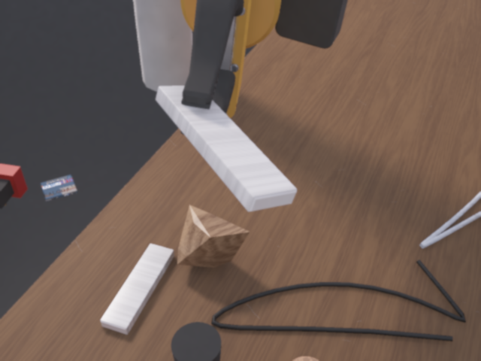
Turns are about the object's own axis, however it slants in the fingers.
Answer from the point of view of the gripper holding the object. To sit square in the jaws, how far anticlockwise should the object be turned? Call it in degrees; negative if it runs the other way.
-12
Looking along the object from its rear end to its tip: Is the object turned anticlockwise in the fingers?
Yes
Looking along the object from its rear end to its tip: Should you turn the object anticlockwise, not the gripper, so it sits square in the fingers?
No
